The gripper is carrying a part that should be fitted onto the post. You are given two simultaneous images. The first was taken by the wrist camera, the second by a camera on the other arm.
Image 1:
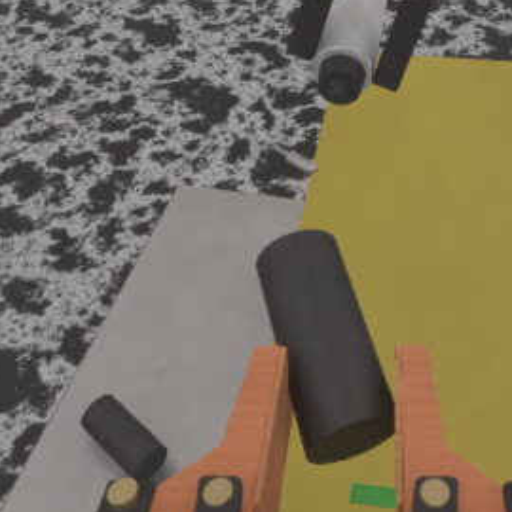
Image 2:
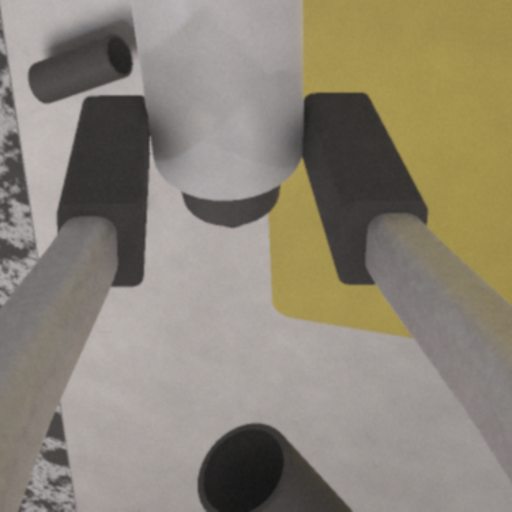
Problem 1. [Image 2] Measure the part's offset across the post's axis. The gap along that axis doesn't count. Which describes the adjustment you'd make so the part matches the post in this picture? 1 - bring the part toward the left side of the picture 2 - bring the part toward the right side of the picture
2

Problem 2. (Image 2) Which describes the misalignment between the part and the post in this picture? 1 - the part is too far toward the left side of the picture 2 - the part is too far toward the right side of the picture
1

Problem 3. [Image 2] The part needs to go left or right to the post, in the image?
Right

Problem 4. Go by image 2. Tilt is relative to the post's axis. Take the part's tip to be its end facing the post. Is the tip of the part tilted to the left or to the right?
The tip is tilted to the left.

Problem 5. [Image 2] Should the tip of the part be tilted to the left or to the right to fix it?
The tip should be tilted to the right.

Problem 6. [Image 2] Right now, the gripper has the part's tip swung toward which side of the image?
Left

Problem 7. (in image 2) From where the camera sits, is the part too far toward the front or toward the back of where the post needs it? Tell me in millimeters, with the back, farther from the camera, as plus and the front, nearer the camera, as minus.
-4.7 mm

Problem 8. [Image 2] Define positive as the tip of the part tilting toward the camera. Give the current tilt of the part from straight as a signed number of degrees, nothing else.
-2

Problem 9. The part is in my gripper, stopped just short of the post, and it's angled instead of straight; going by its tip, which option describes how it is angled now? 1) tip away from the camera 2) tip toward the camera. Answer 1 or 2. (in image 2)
1
